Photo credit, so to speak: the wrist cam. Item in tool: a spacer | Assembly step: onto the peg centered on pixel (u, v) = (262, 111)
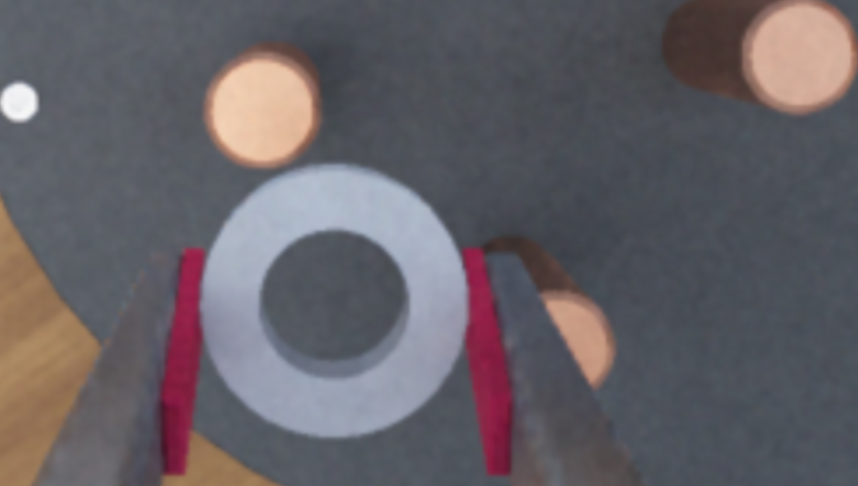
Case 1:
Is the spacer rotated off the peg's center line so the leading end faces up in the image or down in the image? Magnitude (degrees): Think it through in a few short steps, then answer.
Leading end at [333, 290]
10 mm back along its center line: [334, 303]
If it were straight, that would be at [334, 306]
The difference has a component of 2.9 px up in the image
At about 11.62 px/mm, that's 2.9 / 11.62 = 0.2 mm
Its back end leans asin(0.2 / 10) = 1° that way, so its leading end points down in the image
Final answer: Down, 1°

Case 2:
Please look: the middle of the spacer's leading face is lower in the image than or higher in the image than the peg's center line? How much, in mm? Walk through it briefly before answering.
Leading end at [333, 290], peg at [262, 111]
Gap along the axis ≈ 31.9 mm
Pushed straight on, it lands at [330, 248]
Its miss has a component of 137.3 px down in the image
Scale that way ≈ 9.53 px/mm
Offset = 137.3 / 9.53 = 14.4 mm
Final answer: Lower, 14.4 mm

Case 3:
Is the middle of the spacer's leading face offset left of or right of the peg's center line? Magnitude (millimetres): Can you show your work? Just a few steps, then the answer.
Leading end at [333, 290], peg at [262, 111]
Gap along the axis ≈ 31.9 mm
Pushed straight on, it lands at [330, 248]
Its miss has a component of 67.9 px right
Scale that way ≈ 9.58 px/mm
Offset = 67.9 / 9.58 = 7.1 mm
Final answer: Right, 7.1 mm

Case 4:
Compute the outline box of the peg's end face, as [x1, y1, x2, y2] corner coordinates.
[212, 61, 312, 160]

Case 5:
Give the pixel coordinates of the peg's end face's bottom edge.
[262, 160]

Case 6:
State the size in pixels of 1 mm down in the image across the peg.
9.6

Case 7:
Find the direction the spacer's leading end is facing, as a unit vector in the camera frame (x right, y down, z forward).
[0.00, -0.05, 1.00]
